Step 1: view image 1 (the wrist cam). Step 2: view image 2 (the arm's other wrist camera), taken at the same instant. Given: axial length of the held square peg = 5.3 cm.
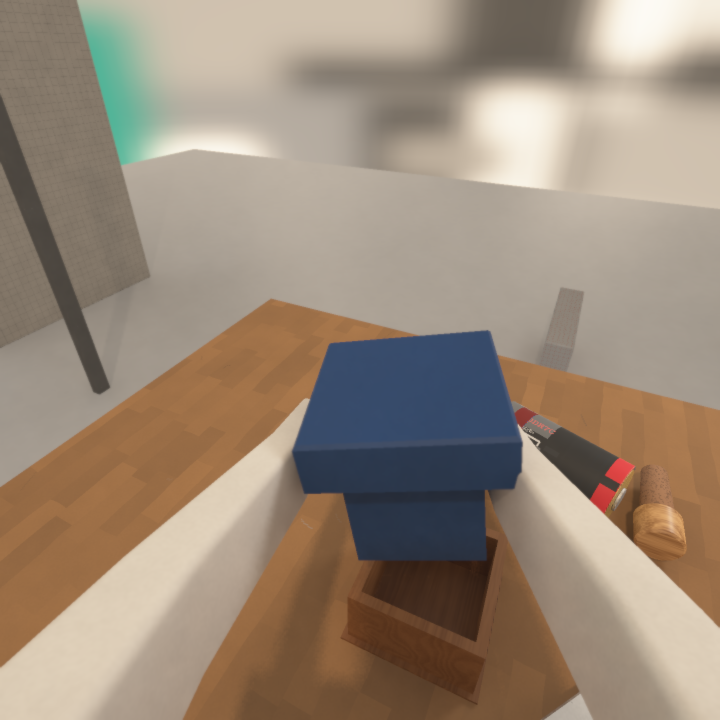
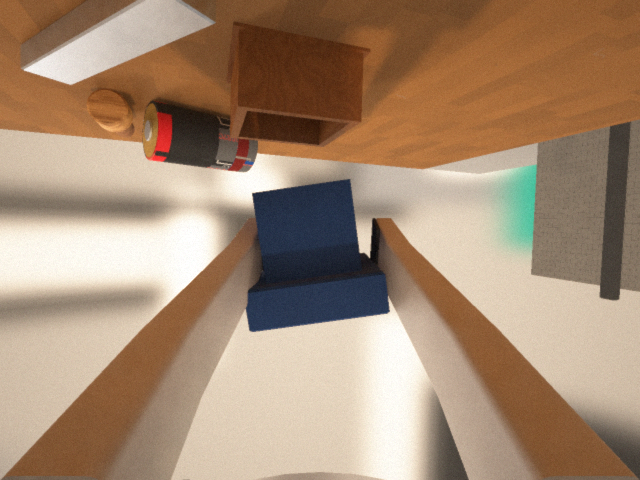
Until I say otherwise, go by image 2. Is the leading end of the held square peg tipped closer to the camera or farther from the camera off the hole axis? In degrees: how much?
Closer, 3°

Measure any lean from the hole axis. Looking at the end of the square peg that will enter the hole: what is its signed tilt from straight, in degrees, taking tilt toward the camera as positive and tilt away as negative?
3°

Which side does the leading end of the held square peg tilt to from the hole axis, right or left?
Left

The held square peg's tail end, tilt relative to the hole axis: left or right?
Right

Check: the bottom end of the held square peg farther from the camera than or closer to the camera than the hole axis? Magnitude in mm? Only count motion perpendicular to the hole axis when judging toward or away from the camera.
Farther, 4 mm

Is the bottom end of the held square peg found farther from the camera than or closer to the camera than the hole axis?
Farther

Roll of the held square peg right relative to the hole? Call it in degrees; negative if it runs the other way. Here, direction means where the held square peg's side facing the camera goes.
-18

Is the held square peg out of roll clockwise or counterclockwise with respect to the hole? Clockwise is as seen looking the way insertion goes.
Counterclockwise
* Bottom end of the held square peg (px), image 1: (420, 510)
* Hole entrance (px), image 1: (433, 564)
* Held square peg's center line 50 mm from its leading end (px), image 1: (406, 389)
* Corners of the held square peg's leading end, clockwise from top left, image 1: (369, 470), (473, 467), (486, 560), (358, 560)
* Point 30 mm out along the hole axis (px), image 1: (442, 511)
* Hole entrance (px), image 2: (289, 130)
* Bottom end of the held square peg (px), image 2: (303, 188)
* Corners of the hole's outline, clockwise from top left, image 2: (247, 110), (349, 123), (318, 144), (238, 136)
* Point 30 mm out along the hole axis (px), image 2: (287, 200)
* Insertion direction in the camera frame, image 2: [0.03, -1.00, -0.04]
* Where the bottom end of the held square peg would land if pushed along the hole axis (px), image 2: (304, 133)
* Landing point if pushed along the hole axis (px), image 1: (415, 551)

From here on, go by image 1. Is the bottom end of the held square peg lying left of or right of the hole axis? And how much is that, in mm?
Left, 7 mm

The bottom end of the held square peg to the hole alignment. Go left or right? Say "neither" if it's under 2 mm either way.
Right
